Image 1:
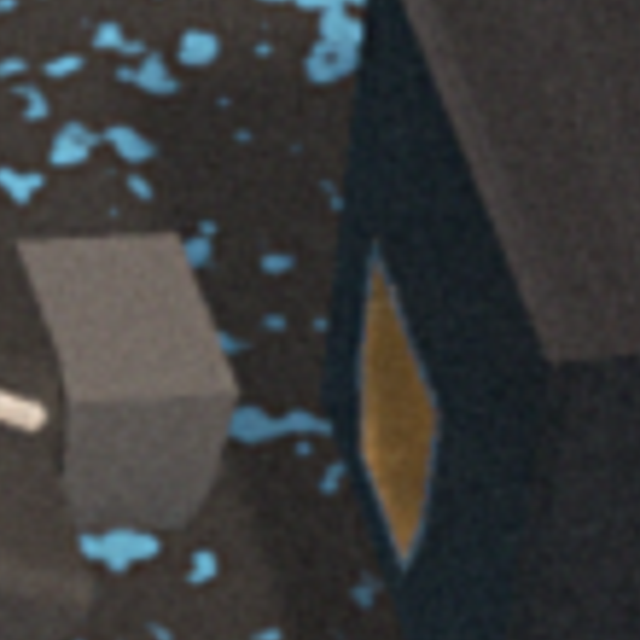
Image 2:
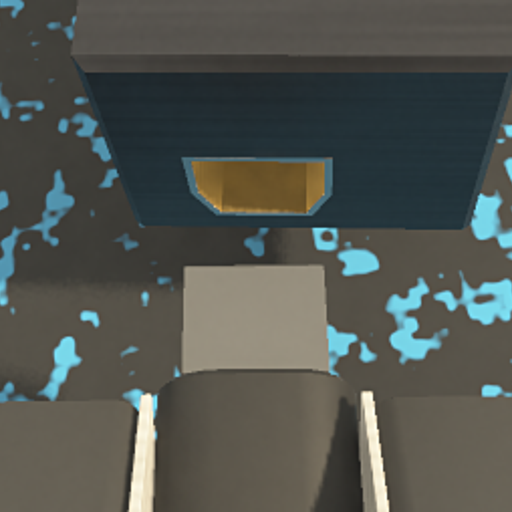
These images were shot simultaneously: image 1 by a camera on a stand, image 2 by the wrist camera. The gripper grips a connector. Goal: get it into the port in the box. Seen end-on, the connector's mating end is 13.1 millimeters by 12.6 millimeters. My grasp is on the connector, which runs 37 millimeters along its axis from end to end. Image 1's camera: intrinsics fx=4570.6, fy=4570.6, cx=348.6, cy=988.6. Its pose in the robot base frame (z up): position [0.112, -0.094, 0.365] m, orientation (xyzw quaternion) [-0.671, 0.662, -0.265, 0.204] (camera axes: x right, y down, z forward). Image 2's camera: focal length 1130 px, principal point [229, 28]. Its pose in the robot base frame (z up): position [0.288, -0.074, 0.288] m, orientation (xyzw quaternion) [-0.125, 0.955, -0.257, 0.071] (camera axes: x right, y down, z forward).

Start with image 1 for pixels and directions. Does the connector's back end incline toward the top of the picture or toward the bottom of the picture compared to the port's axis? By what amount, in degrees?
Up, 3 degrees
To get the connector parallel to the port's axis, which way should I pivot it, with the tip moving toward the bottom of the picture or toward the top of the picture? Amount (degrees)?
Up, 3 degrees
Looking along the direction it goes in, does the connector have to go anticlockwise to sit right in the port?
Yes
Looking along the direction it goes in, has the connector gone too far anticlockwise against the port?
No
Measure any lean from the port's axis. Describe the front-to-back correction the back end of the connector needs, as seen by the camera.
Leaning away from the camera
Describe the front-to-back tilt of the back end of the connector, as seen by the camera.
Leaning toward the camera
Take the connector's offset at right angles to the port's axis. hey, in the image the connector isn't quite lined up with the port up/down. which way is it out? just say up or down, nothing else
up
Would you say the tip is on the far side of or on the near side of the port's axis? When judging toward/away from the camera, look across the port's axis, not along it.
Near side
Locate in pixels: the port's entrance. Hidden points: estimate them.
[394, 421]
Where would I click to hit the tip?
[188, 393]
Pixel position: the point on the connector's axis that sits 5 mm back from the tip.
[105, 399]
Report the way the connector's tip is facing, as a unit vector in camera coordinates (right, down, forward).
[0.93, -0.11, 0.35]
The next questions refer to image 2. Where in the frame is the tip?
[254, 295]
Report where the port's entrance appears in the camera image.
[260, 188]
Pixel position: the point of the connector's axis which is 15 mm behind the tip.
[257, 456]
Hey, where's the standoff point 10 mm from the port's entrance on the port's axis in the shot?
[257, 281]
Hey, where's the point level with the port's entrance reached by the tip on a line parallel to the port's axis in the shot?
[258, 171]
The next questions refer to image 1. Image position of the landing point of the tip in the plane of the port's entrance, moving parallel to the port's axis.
[401, 368]
